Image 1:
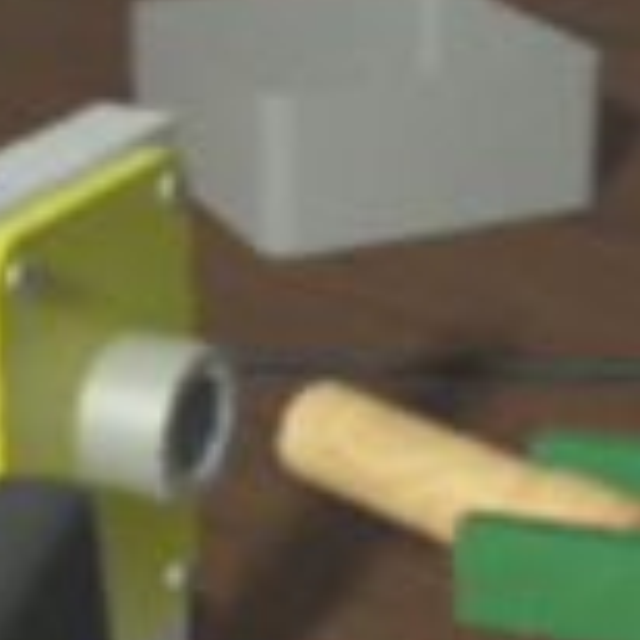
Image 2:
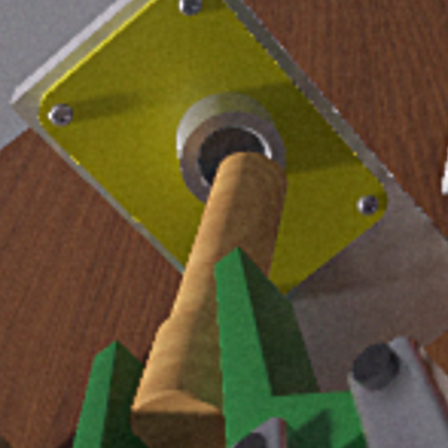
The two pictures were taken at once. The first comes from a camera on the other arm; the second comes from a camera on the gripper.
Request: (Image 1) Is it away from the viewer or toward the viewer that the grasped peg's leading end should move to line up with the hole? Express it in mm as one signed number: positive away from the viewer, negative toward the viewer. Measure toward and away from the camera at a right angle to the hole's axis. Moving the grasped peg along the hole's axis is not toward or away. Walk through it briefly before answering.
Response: Image 1: tip at (318, 429), hole at (202, 423)
Image 2: tip at (252, 181), hole at (233, 161)
Let g be the gap along the axis, d the offset away from image 1's camera, and s the offset downward in image 1
s ≈ -2.3 mm
In image 1 it looks 15.7 mm out along the axis: 0.89 g + 0.45 d = 15.7
In image 2 it looks 2.4 mm across the axis (right is positive): 1.0 d - 0.09 s = 2.4
Solving: g = 16.5 mm, d = 2.2 mm
Final answer: -2.2

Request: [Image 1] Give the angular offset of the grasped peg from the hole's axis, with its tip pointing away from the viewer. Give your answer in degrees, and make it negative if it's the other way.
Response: +19

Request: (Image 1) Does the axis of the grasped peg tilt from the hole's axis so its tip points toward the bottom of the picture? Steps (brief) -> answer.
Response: Tip at (318, 429)
30 mm back along its center line: (474, 497)
If it were straight, that would be at (518, 467)
The difference has a component of 37.2 px toward the bottom of the picture
At about 7.49 px/mm, that's 37.2 / 7.49 = 5.0 mm
Its rear end leans asin(5.0 / 30) = 10° that way, so its tip points toward the top of the picture
Final answer: no
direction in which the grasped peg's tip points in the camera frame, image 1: [-0.80, -0.23, 0.55]
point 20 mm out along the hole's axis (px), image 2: (245, 202)
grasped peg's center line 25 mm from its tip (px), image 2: (228, 269)
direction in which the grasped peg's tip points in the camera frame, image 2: [0.17, -0.53, 0.83]
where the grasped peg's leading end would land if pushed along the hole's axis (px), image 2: (241, 149)
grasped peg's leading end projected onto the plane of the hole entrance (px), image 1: (212, 408)
